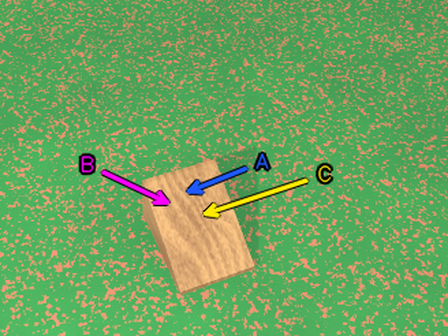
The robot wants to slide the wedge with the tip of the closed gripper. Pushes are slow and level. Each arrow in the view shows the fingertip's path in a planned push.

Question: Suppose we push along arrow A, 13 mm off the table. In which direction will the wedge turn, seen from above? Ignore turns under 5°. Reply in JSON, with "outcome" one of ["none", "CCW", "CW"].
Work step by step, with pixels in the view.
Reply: The push goes from (245, 168) to (189, 191).
In the view, it goes mostly left.
The center of mass is at (192, 219). Projected to the push's height, it's at (192, 214).
The push's line passes above the center of mass.
Pushing left, above the center of mass, turns it counterclockwise.
Answer: {"outcome": "CCW"}
